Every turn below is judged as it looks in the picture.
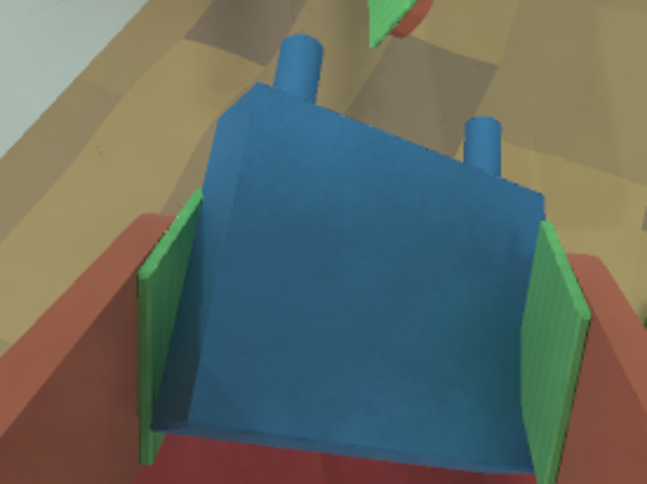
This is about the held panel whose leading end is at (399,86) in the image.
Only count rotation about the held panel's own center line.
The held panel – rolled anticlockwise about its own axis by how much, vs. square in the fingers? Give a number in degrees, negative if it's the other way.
-32

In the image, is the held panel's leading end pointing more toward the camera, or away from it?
away
